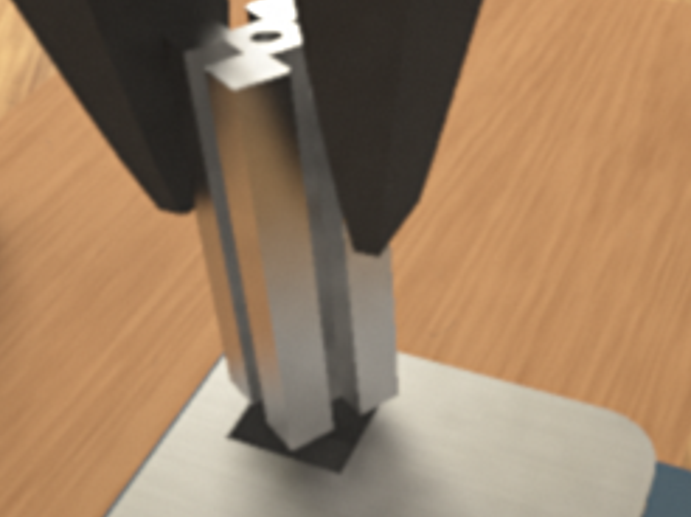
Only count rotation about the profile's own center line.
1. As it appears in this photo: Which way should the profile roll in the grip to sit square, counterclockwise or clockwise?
counterclockwise
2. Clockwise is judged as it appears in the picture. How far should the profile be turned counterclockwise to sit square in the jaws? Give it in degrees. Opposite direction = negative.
+32
